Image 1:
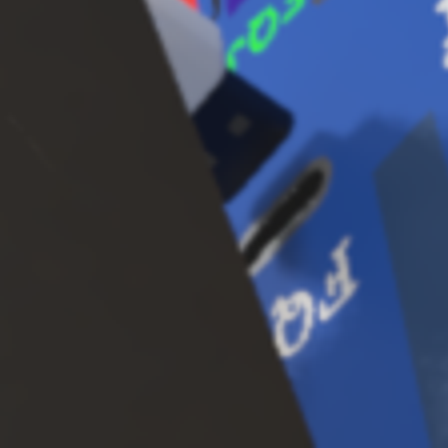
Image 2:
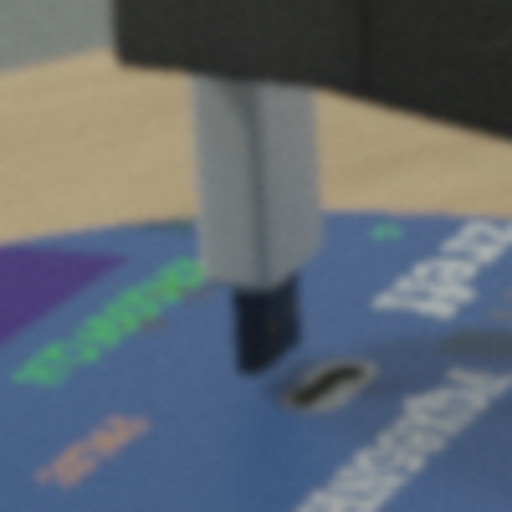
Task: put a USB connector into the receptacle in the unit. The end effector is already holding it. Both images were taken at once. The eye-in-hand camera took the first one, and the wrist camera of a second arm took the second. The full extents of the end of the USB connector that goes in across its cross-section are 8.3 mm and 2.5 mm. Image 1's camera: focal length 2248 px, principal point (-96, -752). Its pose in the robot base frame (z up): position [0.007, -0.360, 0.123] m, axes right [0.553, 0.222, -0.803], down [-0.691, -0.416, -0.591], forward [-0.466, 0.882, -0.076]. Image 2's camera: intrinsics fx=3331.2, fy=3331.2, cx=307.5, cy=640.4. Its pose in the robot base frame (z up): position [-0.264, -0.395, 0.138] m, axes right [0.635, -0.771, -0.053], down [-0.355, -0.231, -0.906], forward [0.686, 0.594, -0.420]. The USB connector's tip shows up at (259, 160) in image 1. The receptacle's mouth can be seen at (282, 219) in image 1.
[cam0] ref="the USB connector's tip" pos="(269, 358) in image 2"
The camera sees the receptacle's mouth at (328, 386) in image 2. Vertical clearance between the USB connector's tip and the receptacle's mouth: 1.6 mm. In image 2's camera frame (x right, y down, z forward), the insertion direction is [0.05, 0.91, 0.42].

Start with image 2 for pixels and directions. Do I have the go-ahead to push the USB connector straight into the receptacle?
Not yet. Shift the USB connector 4 mm to the right and 2 mm toward the viewer. Then slide it straight in.
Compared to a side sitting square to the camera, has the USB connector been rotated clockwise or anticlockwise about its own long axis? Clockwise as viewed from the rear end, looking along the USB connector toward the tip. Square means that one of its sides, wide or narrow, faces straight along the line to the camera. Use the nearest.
Clockwise
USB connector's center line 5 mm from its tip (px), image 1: (201, 119)
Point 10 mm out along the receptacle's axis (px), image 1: (162, 135)
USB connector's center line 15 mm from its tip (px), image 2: (257, 156)
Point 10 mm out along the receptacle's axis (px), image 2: (321, 252)
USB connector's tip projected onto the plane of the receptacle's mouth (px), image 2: (270, 378)
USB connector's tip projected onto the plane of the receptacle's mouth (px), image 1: (277, 173)
